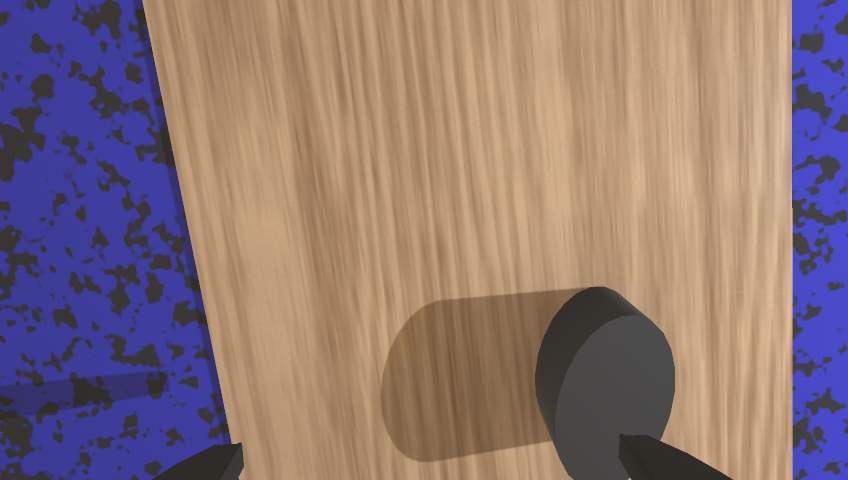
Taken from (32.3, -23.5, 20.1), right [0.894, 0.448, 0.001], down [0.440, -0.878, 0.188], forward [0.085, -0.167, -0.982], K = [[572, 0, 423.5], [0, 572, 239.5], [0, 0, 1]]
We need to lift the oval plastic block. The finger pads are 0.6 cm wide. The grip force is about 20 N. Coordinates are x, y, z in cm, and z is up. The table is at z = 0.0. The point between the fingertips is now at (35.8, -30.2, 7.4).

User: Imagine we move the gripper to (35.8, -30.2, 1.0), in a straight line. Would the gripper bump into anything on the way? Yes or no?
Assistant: Yes
